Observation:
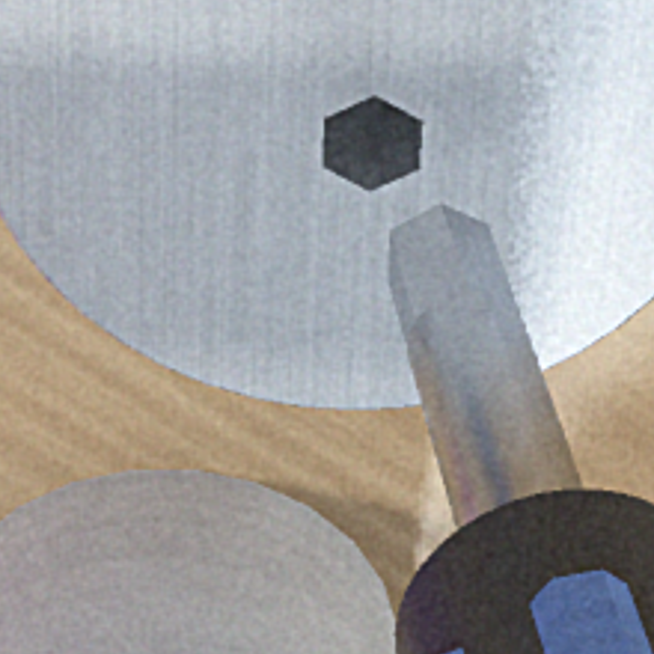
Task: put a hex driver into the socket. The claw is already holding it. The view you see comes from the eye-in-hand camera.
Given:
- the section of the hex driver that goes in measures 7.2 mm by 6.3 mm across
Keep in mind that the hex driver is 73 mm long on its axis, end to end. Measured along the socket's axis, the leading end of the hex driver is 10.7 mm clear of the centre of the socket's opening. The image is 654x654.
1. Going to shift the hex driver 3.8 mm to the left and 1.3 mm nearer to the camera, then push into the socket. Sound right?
No. Tilt the hex driver's back end 8° to the left, pivoting on its tip. Then make that move, and slide it straight in.
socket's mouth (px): (372, 144)
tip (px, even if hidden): (436, 247)
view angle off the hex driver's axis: 35°
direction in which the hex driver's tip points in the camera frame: [-0.17, -0.45, 0.88]
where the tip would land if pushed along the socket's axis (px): (429, 157)
